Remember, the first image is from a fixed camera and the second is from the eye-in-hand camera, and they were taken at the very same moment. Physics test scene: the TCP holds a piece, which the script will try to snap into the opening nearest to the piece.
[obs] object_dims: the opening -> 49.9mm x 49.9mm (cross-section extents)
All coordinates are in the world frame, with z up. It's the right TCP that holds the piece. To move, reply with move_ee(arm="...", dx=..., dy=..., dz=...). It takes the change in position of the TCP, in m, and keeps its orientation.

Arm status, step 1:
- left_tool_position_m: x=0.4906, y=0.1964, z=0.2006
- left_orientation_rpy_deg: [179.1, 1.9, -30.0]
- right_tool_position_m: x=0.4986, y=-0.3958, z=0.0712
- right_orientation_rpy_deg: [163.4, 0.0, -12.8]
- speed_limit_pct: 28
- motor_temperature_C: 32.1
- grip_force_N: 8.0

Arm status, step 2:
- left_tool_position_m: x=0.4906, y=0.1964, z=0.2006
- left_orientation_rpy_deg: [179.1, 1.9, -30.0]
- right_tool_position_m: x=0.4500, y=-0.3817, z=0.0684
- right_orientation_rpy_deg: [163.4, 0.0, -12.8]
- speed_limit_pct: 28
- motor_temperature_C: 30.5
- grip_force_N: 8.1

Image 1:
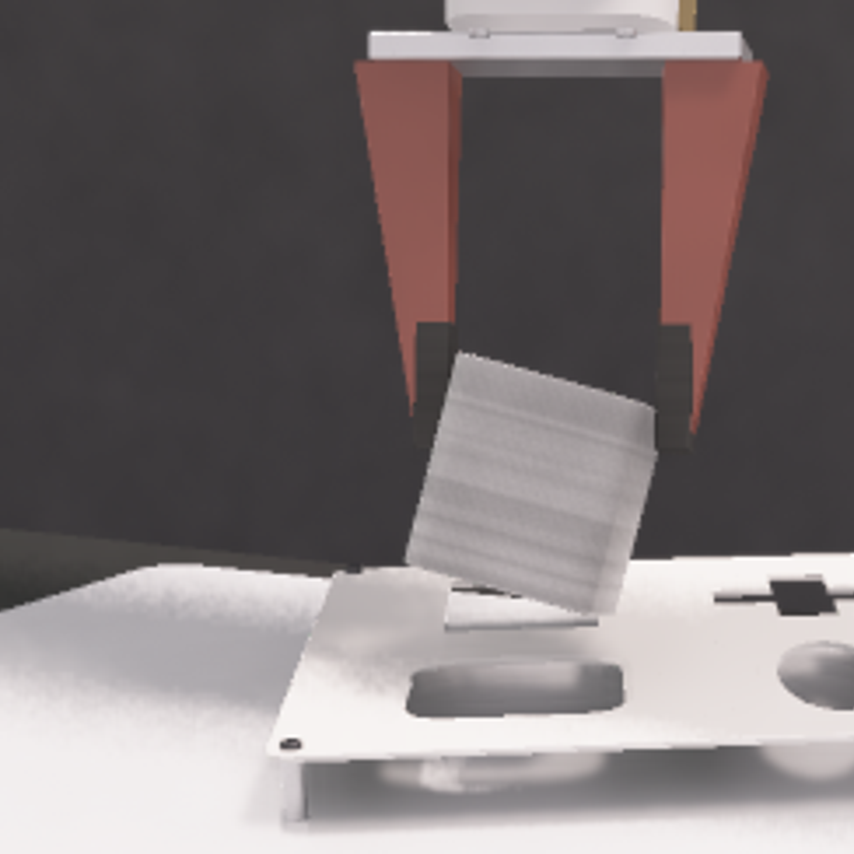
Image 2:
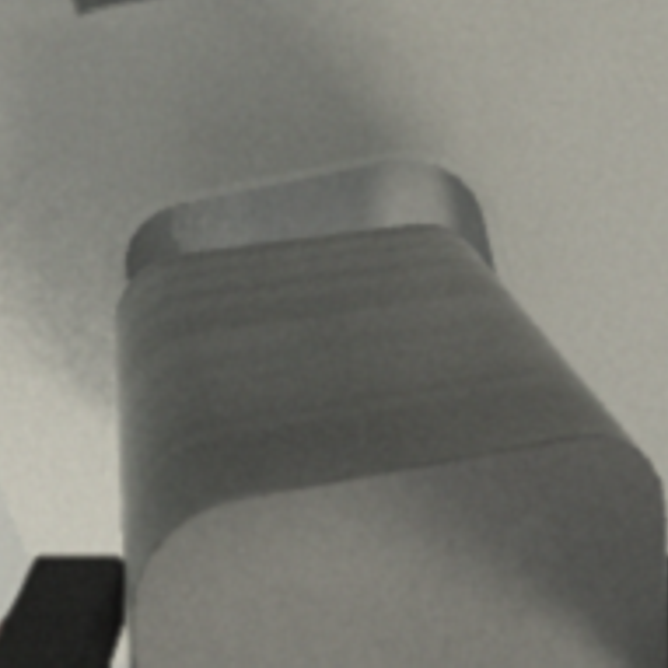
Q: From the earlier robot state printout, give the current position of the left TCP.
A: x=0.4906, y=0.1964, z=0.2006
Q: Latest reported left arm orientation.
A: [179.1, 1.9, -30.0]
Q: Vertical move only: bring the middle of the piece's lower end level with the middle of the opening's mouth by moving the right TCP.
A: move_ee(arm="right", dx=0.0000, dy=0.0000, dz=-0.0212)
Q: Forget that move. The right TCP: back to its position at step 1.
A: move_ee(arm="right", dx=0.0486, dy=-0.0141, dz=0.0028)
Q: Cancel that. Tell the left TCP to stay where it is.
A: move_ee(arm="left", dx=0.0000, dy=0.0000, dz=0.0000)
